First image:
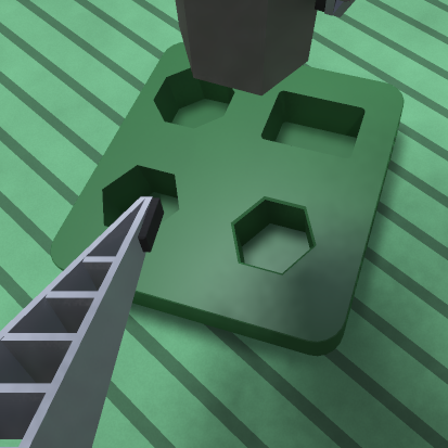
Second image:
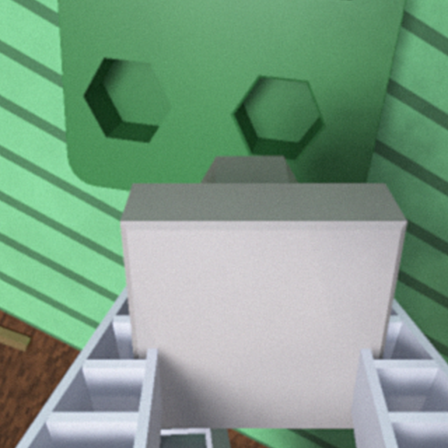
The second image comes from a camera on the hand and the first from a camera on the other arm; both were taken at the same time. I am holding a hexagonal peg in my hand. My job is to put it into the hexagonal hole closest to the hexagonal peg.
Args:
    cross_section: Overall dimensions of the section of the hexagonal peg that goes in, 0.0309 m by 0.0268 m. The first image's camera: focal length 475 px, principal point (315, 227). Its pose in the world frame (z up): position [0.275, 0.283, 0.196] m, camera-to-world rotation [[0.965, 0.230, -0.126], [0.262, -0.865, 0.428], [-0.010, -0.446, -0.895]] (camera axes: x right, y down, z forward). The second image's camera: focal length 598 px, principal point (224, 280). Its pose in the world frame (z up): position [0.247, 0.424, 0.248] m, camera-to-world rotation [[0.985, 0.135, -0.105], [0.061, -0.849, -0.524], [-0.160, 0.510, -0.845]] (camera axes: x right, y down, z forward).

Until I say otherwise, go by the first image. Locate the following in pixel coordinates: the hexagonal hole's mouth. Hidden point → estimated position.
(273, 234)

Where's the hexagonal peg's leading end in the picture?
(243, 47)

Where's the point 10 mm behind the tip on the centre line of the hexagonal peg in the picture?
(244, 13)

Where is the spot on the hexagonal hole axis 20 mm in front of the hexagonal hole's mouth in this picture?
(268, 210)

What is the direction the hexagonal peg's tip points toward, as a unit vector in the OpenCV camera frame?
[-0.14, 0.40, 0.90]

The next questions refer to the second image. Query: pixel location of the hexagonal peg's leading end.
(248, 206)

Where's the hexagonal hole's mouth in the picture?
(277, 120)

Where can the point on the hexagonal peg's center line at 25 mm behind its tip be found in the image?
(252, 257)

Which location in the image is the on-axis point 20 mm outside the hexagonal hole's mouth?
(273, 137)

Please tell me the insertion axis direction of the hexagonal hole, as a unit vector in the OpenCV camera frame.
[0.16, -0.51, 0.85]

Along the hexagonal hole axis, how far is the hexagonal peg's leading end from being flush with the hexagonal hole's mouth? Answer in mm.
91 mm

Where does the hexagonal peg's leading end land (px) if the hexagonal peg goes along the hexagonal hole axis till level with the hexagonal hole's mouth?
(279, 107)

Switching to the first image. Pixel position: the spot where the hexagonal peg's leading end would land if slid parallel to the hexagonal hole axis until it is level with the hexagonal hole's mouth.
(276, 223)

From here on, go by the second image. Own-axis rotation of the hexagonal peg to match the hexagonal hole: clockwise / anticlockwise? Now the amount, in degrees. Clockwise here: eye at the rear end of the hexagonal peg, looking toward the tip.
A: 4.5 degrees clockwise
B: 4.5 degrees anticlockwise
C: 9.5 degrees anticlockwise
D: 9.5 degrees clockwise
A

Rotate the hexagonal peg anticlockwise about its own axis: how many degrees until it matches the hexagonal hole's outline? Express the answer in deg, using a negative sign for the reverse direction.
-4.5

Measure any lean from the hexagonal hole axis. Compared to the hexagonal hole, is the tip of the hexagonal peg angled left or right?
Left.

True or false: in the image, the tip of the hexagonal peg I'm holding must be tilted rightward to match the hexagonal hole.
True

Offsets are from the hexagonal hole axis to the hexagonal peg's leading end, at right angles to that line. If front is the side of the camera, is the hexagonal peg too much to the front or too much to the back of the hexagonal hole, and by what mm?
Too much to the front, 5 mm.

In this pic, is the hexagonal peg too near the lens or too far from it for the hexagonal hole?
Too near

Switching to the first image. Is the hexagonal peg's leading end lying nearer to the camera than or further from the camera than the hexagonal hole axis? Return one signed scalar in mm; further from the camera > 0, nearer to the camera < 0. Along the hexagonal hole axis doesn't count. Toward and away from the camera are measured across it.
5

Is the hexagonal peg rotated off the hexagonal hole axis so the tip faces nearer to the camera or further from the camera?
Further

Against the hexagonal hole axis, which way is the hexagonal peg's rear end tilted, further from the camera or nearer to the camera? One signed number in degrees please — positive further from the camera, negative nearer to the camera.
-4.3

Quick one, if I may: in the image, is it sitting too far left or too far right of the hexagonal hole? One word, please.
right
